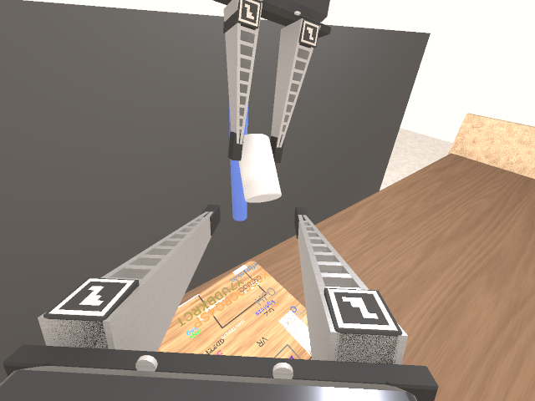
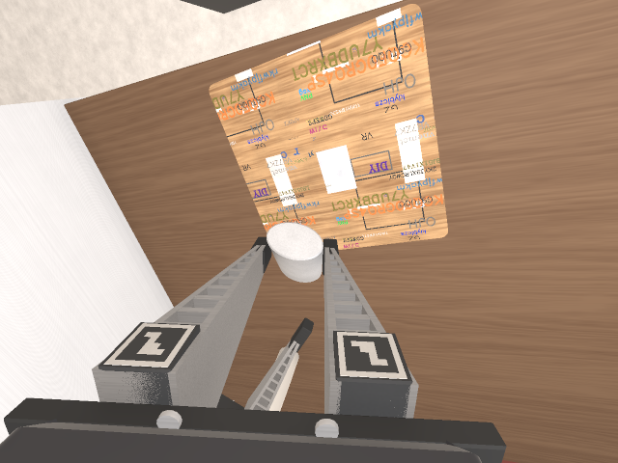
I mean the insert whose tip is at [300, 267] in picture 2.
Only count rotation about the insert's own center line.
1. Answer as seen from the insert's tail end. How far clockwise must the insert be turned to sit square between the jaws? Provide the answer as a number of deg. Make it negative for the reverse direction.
-15
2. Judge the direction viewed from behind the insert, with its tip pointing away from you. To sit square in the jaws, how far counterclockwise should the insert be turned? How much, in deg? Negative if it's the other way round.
15
